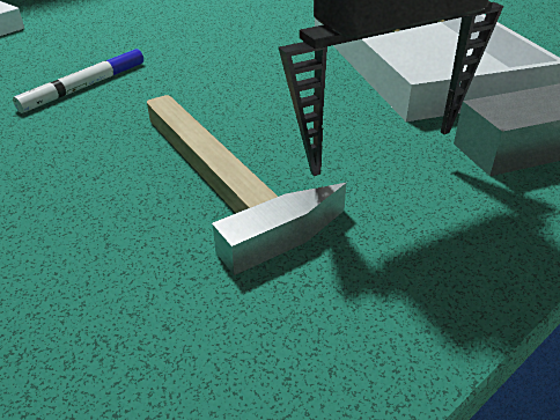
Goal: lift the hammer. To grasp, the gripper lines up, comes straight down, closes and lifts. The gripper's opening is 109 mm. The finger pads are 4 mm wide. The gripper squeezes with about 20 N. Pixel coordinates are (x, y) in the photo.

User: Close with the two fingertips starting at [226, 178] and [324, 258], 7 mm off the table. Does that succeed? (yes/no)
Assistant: no
